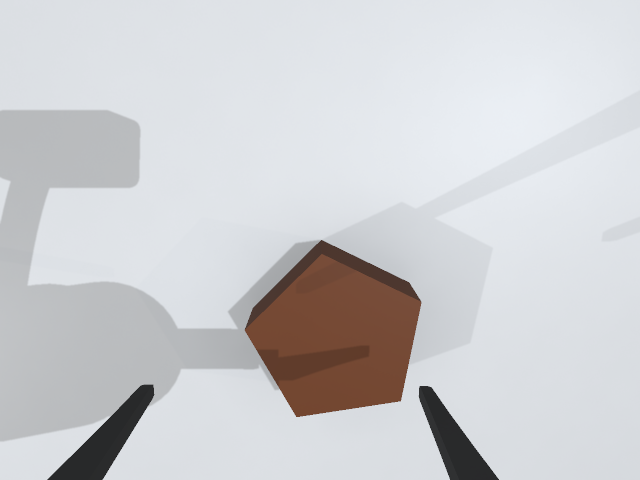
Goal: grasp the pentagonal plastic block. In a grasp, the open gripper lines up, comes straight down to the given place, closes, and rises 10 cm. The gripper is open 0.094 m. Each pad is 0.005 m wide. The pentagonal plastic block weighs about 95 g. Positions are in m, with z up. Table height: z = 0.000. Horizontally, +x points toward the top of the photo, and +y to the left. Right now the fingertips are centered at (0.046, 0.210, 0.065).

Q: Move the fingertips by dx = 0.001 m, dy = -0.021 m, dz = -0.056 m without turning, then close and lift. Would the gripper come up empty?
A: No.
